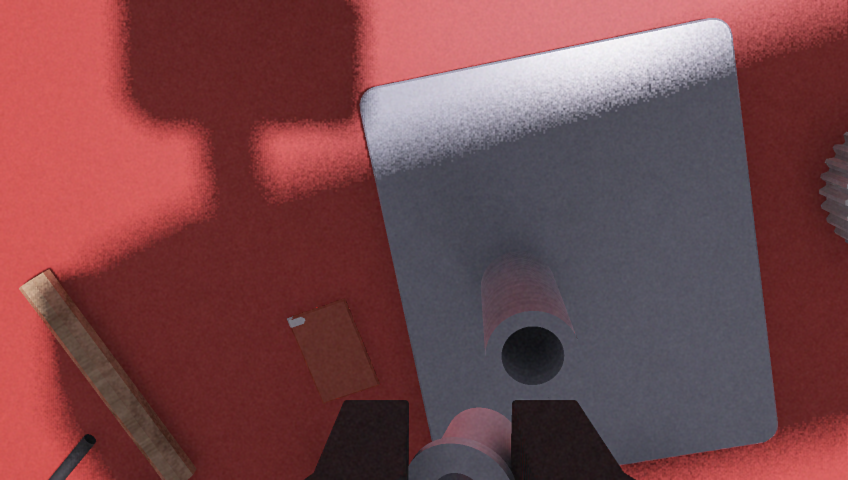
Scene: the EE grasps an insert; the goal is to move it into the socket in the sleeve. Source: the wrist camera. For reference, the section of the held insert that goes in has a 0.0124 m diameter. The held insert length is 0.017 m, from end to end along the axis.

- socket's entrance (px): (532, 355)
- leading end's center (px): (483, 442)
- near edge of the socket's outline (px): (529, 326)
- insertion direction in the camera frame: [0.05, -0.24, 0.97]
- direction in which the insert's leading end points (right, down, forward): [0.28, -0.24, 0.93]
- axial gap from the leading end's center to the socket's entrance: 36 mm
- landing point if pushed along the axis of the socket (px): (479, 361)
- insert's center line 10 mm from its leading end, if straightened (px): (484, 473)
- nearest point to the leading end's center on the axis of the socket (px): (550, 437)
